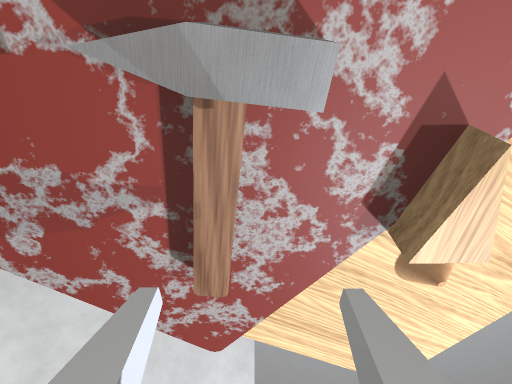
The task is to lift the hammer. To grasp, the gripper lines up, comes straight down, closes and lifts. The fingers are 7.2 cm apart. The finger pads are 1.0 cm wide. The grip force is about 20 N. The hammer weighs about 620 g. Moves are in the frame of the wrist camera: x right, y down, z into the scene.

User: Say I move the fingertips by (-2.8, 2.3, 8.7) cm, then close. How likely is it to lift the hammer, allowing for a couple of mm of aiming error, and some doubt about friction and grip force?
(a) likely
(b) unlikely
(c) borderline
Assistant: b

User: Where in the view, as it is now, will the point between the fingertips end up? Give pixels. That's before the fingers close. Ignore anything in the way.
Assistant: (215, 281)

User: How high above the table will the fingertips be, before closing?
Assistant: 2.5 cm

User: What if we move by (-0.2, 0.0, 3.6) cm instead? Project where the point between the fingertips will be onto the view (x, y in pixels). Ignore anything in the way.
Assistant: (249, 269)

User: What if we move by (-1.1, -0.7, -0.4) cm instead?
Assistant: (223, 279)

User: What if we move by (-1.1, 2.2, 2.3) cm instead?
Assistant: (229, 321)

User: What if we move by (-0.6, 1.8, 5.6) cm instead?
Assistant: (243, 290)
